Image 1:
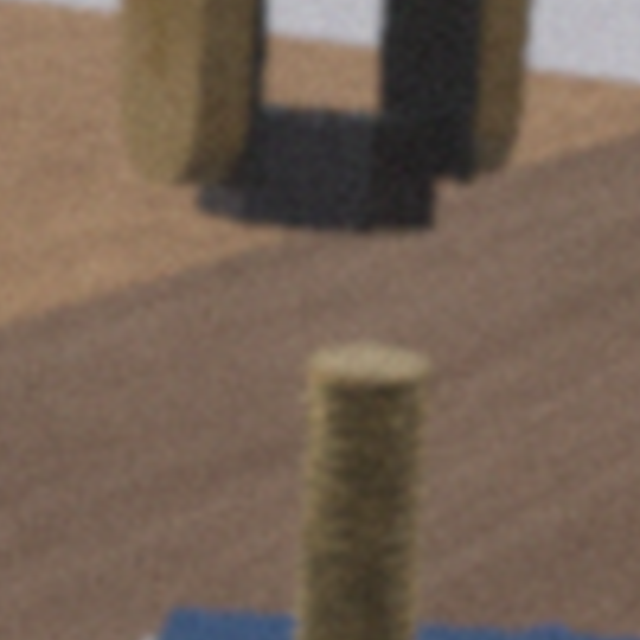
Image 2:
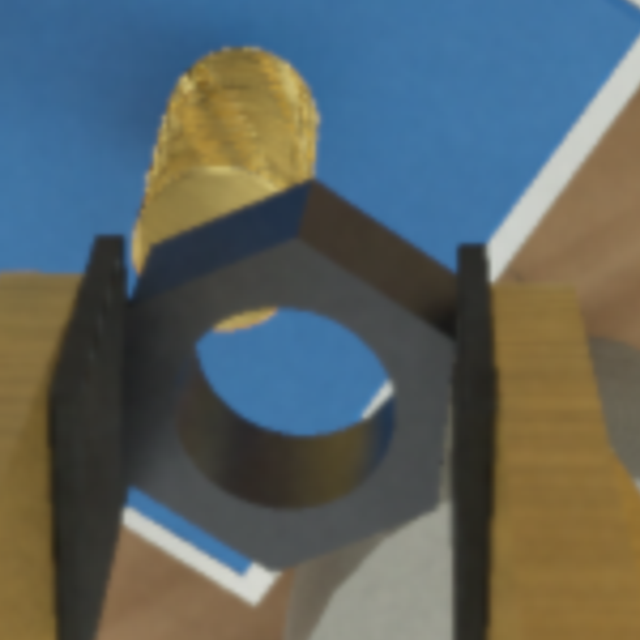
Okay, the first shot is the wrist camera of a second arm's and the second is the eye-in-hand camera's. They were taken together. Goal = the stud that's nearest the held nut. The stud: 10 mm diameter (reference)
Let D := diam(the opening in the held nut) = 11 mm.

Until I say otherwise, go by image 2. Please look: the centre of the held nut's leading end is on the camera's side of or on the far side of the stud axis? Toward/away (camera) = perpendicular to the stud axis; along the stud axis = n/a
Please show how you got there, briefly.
Image 2: leading end at [300, 340], stud at [219, 250]
Image 1: leading end at [314, 222], stud at [370, 360]
Let g be the gap along the axis, d the offset away from image 2's camera, and s the offset to the right in image 2
s ≈ 4.9 mm
In image 2 it looks 3.9 mm out along the axis: 0.3 g + 0.95 d - 0.05 s = 3.9
In image 1 it looks 10.4 mm out along the axis: 0.97 g + 0.22 d - 0.09 s = 10.4
Solving: g = 11.0 mm, d = 0.9 mm
Answer: far side

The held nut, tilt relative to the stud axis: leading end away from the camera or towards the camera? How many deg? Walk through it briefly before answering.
If it were straight, the held nut would be seen about 19° from end-on
It's seen about 25° from end-on
Its back end leans 25 - 19 = 6° away from the camera, so its leading end points towards the camera
Answer: 6 degrees towards

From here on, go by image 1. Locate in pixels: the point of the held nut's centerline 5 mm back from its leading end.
[320, 157]

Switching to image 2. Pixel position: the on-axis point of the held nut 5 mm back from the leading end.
[291, 380]

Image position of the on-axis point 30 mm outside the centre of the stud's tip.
[186, 448]

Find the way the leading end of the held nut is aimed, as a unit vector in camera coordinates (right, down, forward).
[0.03, -0.41, 0.91]

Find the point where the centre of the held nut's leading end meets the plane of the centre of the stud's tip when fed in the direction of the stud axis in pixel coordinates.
[305, 275]

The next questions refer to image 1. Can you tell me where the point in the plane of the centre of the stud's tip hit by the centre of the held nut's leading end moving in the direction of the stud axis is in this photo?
[307, 361]
